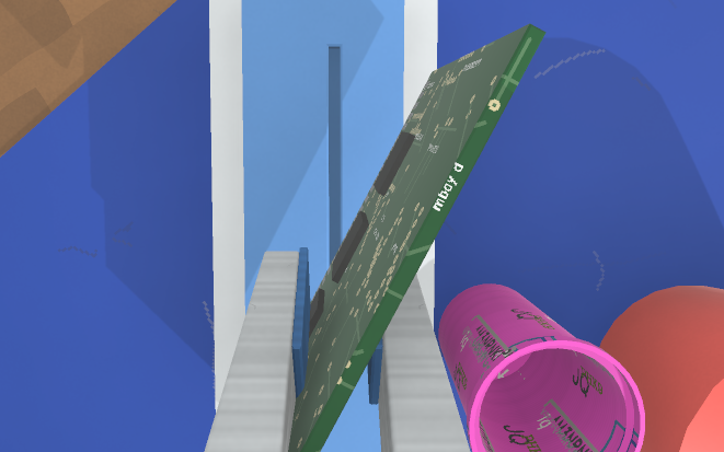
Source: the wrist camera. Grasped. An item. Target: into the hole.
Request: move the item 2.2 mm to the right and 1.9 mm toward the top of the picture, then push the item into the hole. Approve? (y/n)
No. That move goes the wrong way. Roll the item 27° anticlockwise, as seen from its back end. Shift the item 2.2 mm to the left and 1.9 mm toward the top of the picture. Then slide it straight in.
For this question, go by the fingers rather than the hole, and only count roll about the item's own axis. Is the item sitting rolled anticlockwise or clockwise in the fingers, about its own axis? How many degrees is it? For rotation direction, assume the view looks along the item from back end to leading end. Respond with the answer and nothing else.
27° clockwise
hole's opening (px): (334, 222)
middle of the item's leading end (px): (347, 241)
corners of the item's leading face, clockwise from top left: (428, 78), (436, 82), (269, 398), (261, 395)
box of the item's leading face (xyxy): [261, 78, 436, 398]
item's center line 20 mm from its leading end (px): (350, 275)
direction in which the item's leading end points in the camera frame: [0.00, -0.06, 1.00]
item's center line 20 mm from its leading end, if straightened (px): (352, 275)
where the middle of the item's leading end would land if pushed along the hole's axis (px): (345, 232)
